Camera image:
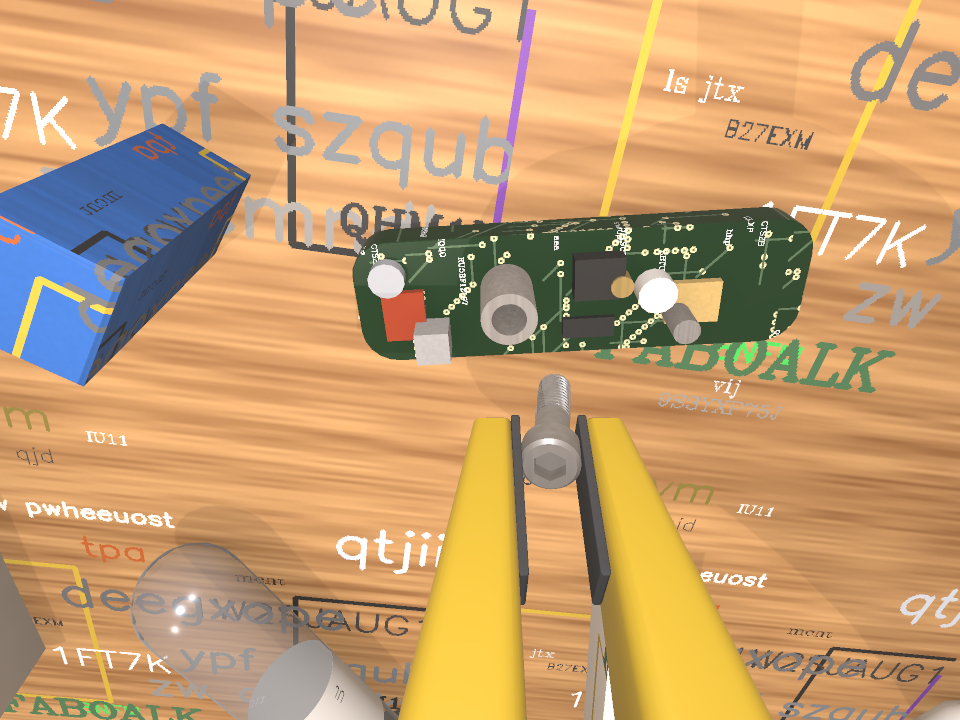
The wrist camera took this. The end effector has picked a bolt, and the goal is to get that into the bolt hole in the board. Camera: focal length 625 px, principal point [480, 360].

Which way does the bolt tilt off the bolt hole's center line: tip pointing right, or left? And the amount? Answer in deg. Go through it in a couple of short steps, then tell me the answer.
Tip at [554, 387]
20 mm back along its center line: [550, 463]
If it were straight, that would be at [570, 474]
The difference has a component of 19.0 px left
At about 7.97 px/mm, that's 19.0 / 7.97 = 2.4 mm
Its rear end leans asin(2.4 / 20) = 7° that way, so its tip points right
Answer: 7° right
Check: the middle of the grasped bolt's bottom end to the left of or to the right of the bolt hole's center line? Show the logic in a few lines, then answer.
Tip at [554, 387], bolt hole at [509, 320]
Gap along the axis ≈ 10.1 mm
Pushed straight in, it lands at [548, 353]
Its miss has a component of 34.0 px right
Scale that way ≈ 6.07 px/mm
Offset = 34.0 / 6.07 = 5.6 mm
Answer: Right
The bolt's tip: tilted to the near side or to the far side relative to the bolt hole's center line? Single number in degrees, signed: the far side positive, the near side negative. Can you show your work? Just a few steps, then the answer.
If it were straight, the bolt would be seen about 34° from end-on
It's seen about 29° from end-on
Its rear end leans 34 - 29 = 5° to the near side, so its tip points to the far side
Answer: +5
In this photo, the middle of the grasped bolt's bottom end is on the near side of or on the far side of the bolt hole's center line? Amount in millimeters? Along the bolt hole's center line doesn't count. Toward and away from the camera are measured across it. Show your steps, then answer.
Tip at [554, 387], bolt hole at [509, 320]
Gap along the axis ≈ 10.1 mm
Pushed straight in, it lands at [548, 353]
Its miss has a component of 39.0 px to the far side
Scale that way ≈ 5.28 px/mm
Offset = 39.0 / 5.28 = 7.4 mm
Answer: 7.4 mm to the far side
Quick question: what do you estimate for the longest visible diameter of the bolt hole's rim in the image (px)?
35
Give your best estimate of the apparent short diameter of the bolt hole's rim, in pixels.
31
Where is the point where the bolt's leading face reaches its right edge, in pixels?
[570, 385]
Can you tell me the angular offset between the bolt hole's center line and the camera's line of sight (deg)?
27
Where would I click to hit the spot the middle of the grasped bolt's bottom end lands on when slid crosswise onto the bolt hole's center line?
[512, 351]
